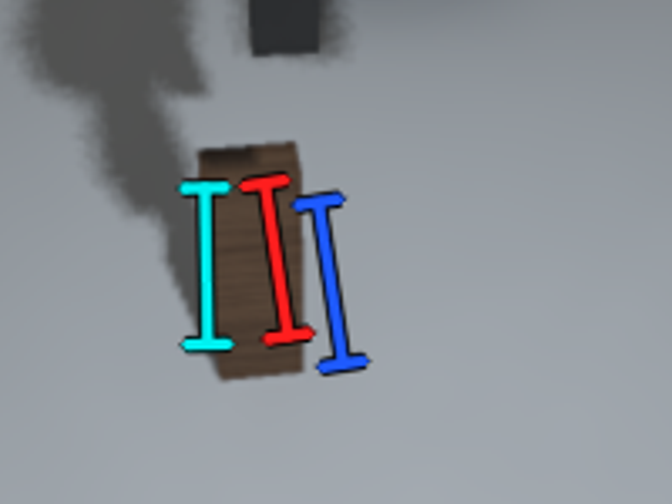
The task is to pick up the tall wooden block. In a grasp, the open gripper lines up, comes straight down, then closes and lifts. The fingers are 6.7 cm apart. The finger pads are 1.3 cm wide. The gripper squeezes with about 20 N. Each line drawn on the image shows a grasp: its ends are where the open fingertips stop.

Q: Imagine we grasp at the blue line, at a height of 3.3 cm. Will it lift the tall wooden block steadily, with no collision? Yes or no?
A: No
